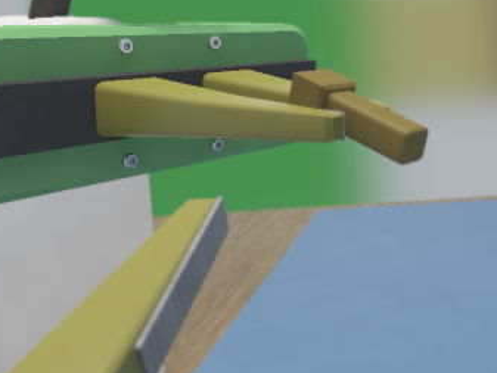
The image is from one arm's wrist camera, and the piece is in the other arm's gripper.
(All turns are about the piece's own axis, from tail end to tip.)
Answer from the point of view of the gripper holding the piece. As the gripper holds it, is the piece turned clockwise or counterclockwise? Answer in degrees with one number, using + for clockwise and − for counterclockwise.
0.0
